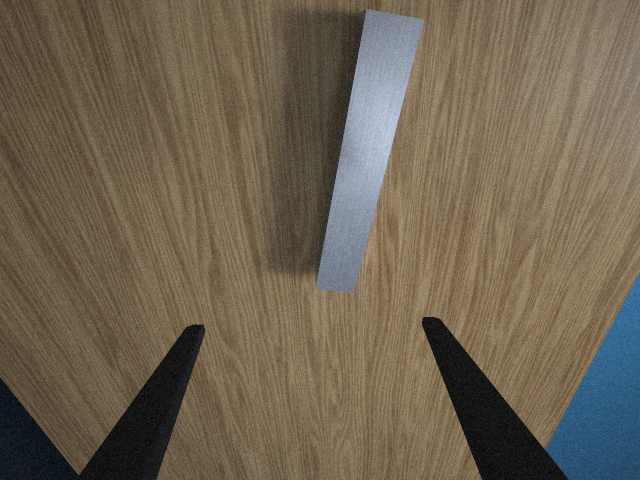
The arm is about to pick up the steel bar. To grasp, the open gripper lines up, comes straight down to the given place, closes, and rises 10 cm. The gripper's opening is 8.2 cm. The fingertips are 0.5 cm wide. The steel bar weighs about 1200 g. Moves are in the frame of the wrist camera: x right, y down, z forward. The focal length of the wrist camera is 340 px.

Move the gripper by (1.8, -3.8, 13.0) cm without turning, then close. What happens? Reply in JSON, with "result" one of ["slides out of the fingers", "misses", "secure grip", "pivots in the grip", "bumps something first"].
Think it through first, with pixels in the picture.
Open fingertips: (287, 233) and (394, 230)
Their height above the table: 0.9 cm
Way in: clear.
The fingers overlap it by 1.8 cm from their tips.
Width at the pads: 3.0 cm
Once gripped, the pads press on it about 10° from head-on.
Weight: about 1200 g
Center of mass: (356, 173), 4.8 cm horizontally from the middle of where it's gripped
That's more twist than the pads can resist.
Answer: {"result": "pivots in the grip"}
